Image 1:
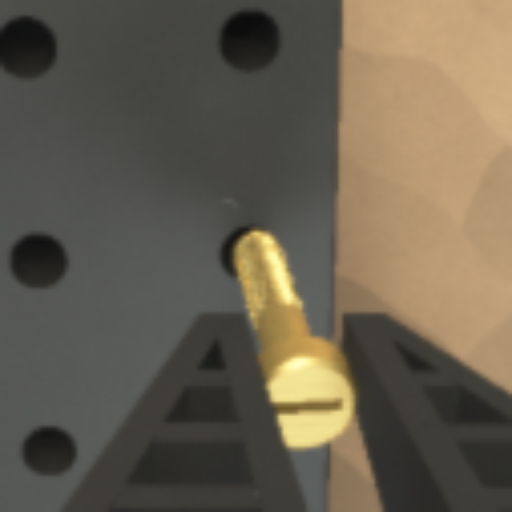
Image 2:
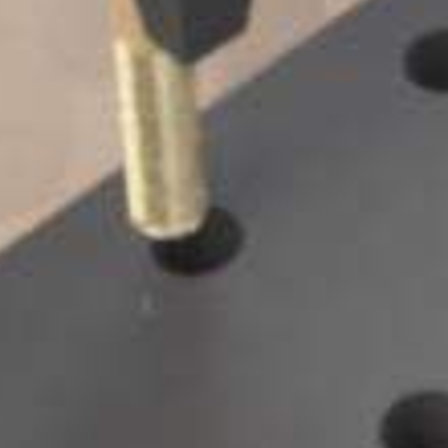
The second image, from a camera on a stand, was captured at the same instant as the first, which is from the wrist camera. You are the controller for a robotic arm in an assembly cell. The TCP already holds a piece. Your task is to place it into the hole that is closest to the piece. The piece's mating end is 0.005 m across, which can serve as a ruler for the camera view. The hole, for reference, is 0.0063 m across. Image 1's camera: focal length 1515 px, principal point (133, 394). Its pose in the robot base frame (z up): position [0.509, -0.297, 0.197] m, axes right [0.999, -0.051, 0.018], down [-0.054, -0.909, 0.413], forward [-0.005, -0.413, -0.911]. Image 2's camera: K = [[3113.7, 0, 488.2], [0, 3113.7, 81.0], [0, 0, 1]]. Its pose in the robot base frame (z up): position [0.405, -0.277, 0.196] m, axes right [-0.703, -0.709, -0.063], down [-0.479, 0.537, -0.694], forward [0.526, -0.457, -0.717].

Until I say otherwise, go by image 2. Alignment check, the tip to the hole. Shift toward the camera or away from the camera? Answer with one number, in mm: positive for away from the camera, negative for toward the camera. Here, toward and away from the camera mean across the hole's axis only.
0.2

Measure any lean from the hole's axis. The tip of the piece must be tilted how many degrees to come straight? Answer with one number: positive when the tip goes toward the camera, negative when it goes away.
-7°

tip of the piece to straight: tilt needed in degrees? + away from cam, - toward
+7°
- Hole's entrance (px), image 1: (249, 254)
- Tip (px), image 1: (257, 252)
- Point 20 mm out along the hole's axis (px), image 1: (267, 324)
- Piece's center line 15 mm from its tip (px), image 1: (279, 323)
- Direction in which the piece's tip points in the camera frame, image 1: [-0.07, -0.53, 0.84]
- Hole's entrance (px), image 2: (196, 240)
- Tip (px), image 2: (168, 213)
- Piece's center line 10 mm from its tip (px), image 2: (158, 92)
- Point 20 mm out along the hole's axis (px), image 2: (153, 25)
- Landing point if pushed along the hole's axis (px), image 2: (175, 246)
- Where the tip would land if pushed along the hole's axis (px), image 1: (254, 242)

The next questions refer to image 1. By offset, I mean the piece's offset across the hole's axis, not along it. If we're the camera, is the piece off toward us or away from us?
toward us

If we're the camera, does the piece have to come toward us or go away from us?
away from us
